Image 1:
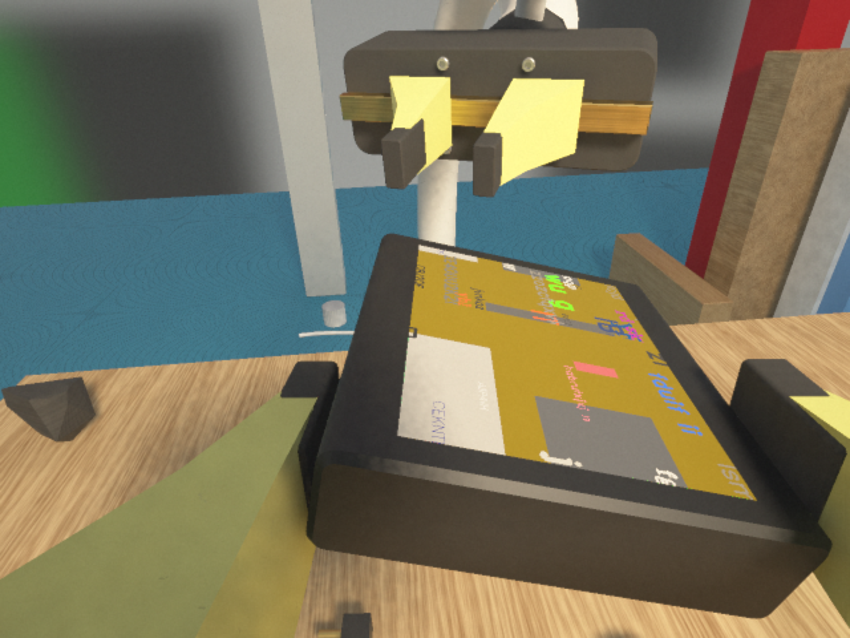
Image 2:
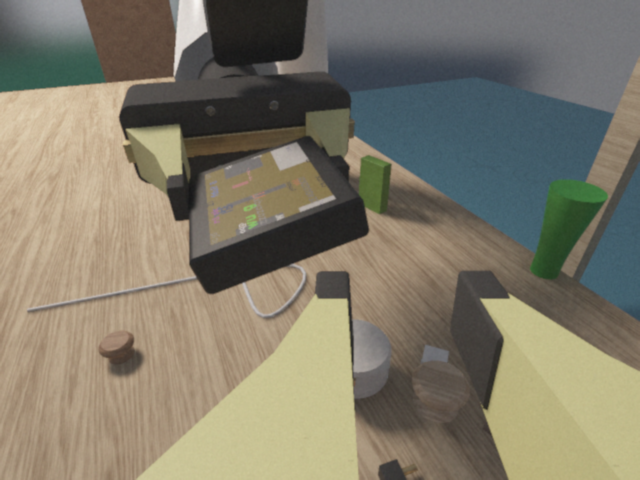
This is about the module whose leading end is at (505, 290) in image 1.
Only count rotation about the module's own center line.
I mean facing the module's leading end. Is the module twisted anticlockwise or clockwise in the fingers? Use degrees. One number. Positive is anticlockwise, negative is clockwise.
13.6
